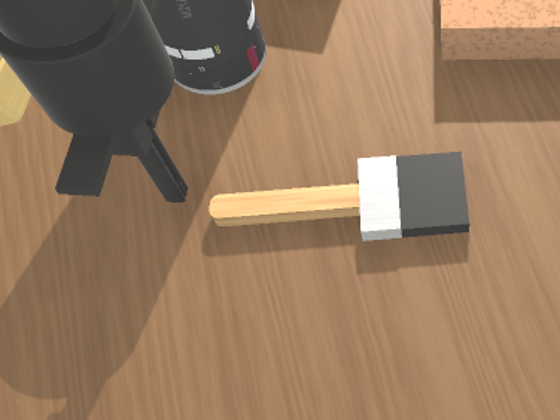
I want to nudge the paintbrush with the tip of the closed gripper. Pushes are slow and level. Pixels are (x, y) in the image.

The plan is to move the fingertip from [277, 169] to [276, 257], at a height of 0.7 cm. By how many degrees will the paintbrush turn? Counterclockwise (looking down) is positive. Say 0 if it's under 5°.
32
